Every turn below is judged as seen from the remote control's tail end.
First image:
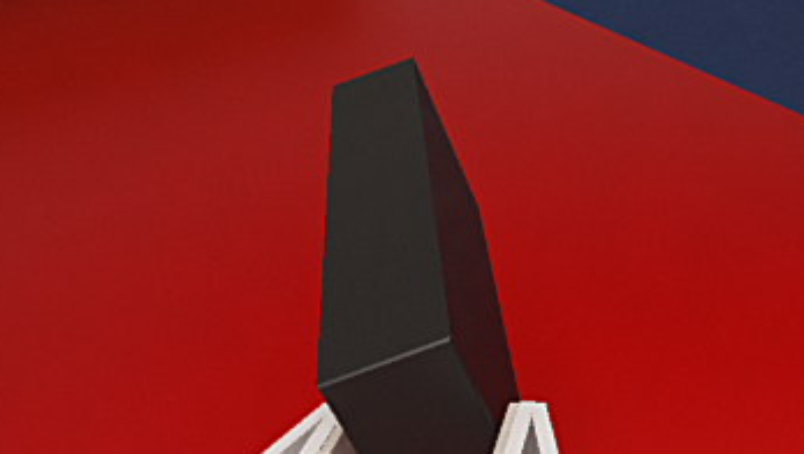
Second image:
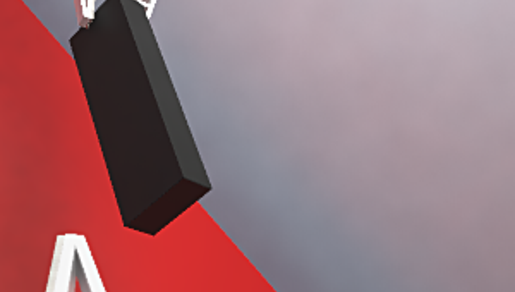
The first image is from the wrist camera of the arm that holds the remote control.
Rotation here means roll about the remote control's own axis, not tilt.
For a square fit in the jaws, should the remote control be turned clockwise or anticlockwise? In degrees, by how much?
15° clockwise
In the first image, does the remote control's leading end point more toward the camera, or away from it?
Away
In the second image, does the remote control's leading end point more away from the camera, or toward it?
Toward
